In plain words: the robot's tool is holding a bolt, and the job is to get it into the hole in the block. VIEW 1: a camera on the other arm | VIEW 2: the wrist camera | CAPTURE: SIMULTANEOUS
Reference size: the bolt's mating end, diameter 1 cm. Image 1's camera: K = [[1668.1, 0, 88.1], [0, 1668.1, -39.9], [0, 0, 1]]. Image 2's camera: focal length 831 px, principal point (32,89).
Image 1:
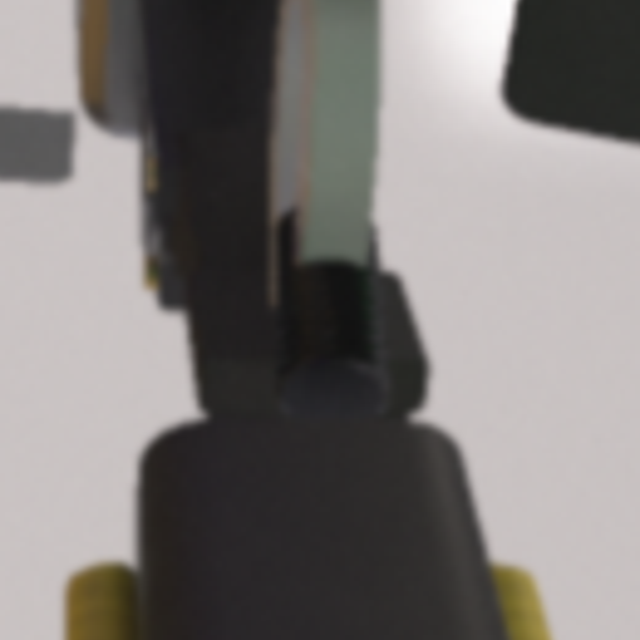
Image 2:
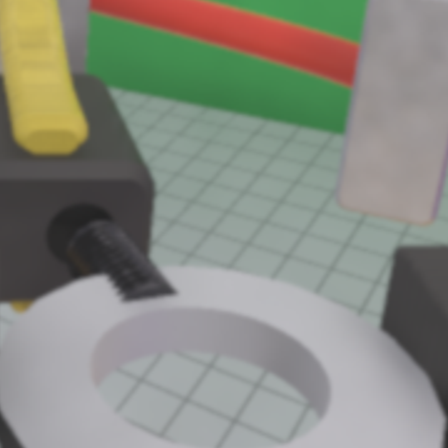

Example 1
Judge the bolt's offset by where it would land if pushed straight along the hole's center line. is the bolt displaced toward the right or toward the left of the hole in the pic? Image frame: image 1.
toward the right
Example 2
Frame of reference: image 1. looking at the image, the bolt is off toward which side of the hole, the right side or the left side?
the right side
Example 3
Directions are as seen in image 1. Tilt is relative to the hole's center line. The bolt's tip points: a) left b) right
a
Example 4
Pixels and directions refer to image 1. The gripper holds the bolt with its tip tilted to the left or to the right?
The tip is tilted to the left.
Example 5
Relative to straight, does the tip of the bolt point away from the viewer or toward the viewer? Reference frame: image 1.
away
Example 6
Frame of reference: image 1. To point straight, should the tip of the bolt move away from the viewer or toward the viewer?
toward
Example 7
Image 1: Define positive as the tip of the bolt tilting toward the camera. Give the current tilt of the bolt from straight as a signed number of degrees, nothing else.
-10
